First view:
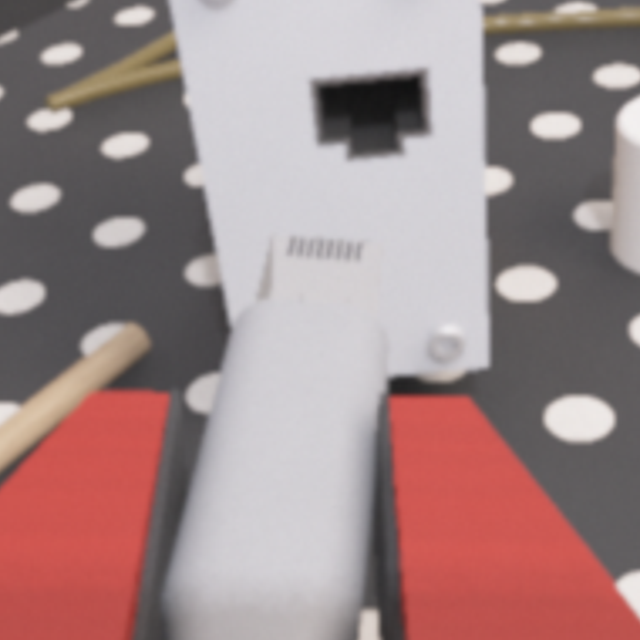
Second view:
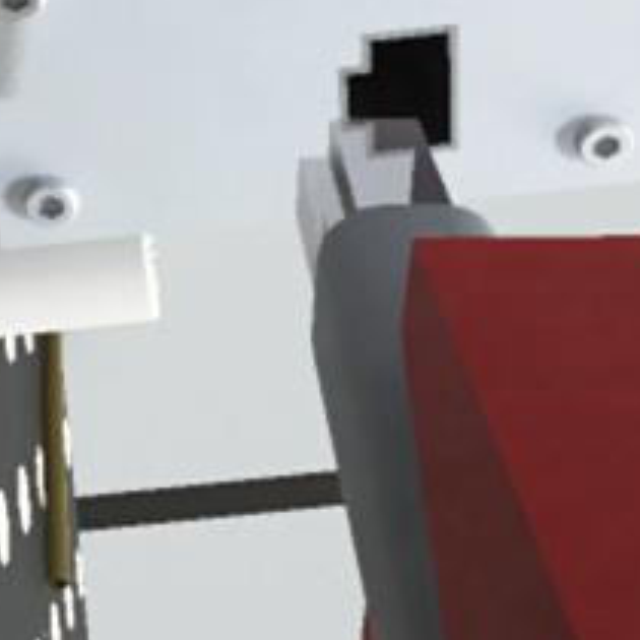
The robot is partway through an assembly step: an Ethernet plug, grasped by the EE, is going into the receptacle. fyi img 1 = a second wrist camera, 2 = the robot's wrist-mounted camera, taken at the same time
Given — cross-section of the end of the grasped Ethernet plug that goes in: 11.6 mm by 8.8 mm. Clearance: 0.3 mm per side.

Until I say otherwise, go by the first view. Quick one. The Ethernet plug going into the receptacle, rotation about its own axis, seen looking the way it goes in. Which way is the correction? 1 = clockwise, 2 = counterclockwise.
2

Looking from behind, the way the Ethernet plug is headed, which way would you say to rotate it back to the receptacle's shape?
Counterclockwise.

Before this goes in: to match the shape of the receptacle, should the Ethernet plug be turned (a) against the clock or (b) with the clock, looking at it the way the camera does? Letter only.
a

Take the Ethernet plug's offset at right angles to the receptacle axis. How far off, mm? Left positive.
5 mm

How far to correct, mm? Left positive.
-5 mm

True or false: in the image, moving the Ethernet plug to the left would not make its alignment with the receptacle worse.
False

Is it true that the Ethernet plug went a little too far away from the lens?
Yes

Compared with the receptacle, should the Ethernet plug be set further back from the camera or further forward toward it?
Further forward

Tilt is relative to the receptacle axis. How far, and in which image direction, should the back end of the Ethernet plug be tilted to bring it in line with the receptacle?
6° to the right

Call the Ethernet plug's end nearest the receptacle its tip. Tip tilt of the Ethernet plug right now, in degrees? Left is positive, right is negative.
-6°
